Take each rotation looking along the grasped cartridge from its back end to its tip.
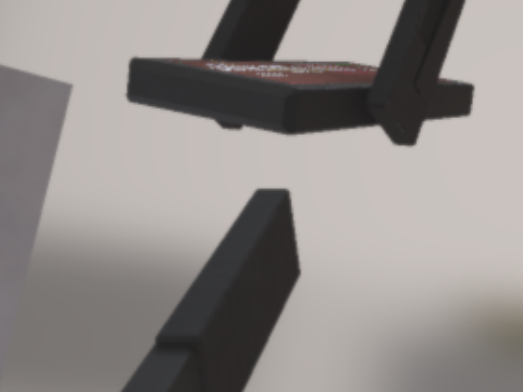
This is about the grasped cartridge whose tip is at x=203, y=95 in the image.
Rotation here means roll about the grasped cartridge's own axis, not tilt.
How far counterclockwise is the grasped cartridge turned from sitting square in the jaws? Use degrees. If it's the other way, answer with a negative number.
5.6
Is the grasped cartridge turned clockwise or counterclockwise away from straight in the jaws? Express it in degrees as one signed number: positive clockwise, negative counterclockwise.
-5.6
